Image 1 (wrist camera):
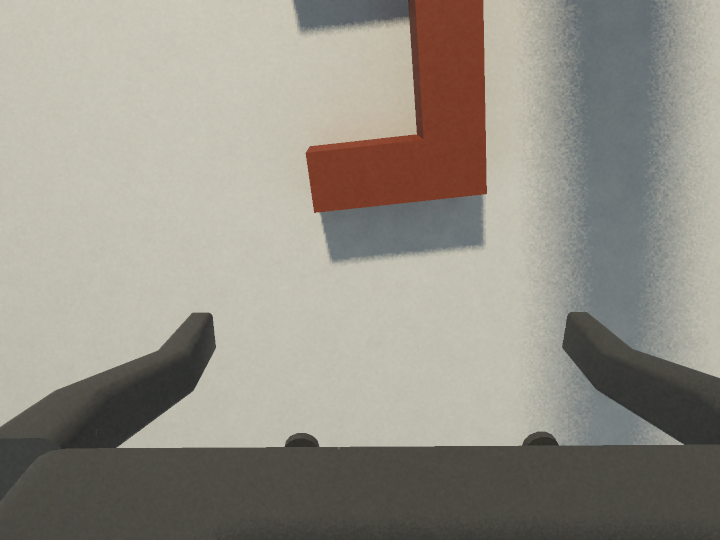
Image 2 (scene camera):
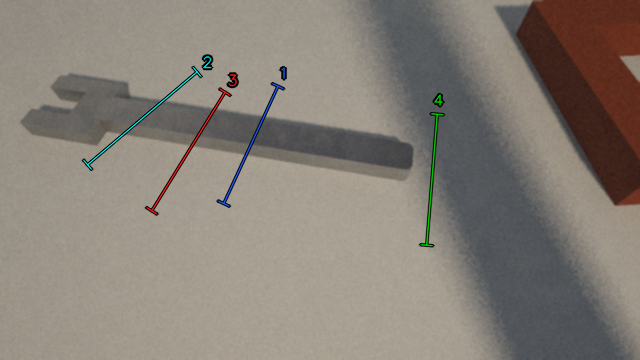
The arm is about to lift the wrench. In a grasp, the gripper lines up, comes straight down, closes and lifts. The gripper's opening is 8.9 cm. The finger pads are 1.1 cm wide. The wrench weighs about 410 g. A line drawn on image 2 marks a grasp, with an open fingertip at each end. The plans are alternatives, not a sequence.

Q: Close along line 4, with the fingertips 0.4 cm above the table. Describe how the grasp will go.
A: The fingers miss it, and close on air.

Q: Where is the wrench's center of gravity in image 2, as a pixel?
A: (202, 129)

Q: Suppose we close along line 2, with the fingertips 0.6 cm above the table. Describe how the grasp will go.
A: It swings in the fingers, since they grip too far from its center of mass.
